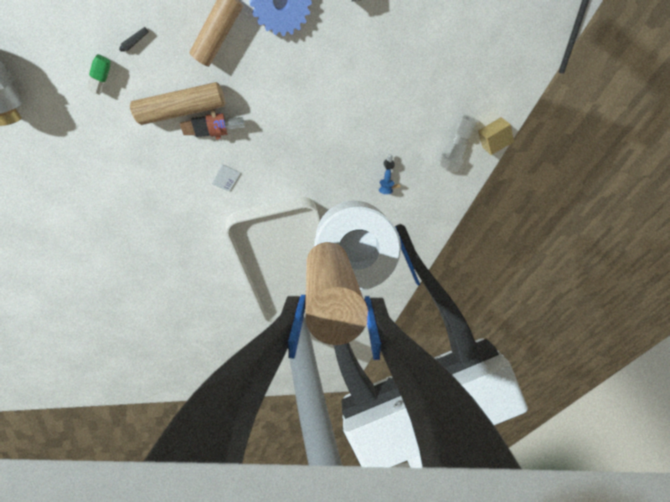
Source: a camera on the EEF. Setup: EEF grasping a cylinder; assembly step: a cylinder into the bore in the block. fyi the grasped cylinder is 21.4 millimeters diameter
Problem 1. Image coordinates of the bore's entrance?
(358, 249)

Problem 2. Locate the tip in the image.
(327, 262)

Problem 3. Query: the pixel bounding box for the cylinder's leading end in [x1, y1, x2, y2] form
[306, 241, 348, 281]

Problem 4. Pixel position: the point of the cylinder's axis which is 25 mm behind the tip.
(330, 278)

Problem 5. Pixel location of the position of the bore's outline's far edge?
(361, 269)

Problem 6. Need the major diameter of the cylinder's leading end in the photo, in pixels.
42

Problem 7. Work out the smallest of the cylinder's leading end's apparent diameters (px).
40

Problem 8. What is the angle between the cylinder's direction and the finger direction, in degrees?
4

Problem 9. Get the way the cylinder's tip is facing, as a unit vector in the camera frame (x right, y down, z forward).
[-0.07, -0.26, 0.96]

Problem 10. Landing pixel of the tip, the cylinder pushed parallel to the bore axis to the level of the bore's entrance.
(327, 258)

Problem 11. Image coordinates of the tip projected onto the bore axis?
(359, 252)

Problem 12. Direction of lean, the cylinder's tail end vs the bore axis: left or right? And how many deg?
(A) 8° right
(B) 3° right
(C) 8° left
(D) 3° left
B

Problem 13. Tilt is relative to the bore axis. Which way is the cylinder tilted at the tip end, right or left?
Left

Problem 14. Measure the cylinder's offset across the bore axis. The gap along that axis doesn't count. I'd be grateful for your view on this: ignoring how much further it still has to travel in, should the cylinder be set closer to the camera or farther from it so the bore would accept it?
closer

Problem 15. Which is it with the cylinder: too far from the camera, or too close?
Too far from the camera, 2 mm.

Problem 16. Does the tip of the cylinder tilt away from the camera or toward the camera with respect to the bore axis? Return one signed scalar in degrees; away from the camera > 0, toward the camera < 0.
-1

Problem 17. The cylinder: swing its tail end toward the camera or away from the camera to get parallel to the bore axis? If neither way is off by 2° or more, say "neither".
neither

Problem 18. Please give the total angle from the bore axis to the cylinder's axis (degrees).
3
